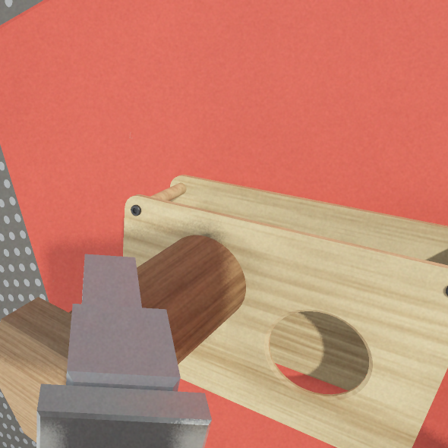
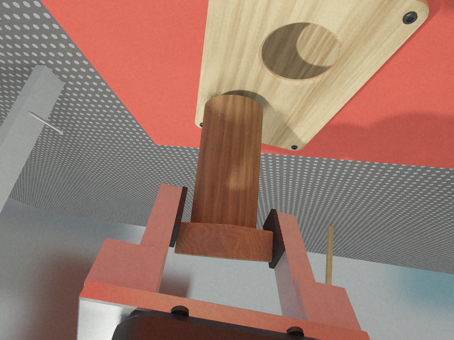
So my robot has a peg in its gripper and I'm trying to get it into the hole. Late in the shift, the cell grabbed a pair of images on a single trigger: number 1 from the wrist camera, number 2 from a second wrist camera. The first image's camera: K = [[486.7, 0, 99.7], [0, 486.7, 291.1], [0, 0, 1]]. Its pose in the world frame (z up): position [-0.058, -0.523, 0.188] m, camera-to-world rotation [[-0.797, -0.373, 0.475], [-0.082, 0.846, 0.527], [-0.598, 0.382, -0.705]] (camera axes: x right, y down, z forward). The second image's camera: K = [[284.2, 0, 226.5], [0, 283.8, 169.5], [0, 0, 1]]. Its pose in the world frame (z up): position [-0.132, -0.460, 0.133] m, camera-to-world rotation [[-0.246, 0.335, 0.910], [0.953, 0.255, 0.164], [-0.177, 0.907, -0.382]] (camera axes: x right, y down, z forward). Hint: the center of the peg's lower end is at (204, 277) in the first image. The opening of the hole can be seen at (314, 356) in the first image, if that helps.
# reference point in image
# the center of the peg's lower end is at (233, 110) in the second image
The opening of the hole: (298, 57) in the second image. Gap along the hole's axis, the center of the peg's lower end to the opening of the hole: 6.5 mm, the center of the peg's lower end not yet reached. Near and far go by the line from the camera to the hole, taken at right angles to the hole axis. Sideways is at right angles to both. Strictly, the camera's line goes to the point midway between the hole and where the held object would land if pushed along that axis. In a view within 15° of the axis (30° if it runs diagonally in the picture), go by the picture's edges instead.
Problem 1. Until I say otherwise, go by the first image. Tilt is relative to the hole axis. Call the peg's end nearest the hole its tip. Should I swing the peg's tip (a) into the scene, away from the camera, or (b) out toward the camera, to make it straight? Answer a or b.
a

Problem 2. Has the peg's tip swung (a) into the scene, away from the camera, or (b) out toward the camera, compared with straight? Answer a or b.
b

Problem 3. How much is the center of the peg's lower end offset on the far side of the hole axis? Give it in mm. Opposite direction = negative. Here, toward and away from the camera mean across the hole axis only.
-1.1

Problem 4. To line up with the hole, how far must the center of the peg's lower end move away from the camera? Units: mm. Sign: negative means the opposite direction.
1.1

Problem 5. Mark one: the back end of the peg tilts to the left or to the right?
left

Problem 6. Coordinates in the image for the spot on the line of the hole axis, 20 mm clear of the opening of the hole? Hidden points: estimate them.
(296, 387)

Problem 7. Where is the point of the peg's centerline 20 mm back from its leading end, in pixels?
(171, 303)

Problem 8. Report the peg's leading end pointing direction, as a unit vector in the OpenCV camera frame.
[0.67, -0.44, 0.60]

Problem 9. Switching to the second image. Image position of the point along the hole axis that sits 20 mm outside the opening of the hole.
(294, 95)

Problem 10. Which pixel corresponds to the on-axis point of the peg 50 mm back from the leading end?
(225, 201)

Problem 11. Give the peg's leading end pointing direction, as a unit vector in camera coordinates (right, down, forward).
[0.09, -0.96, 0.28]

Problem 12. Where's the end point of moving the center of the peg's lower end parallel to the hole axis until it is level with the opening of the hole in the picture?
(235, 100)

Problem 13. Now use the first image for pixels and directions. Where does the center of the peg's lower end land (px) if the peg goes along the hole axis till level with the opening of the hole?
(212, 270)

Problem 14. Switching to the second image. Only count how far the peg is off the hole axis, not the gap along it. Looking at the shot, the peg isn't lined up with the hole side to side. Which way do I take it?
Right

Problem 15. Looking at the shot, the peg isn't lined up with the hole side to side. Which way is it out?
Left

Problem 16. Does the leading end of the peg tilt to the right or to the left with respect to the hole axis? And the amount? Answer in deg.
left, 5 degrees

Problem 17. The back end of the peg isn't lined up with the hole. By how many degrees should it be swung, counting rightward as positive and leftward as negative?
-5°
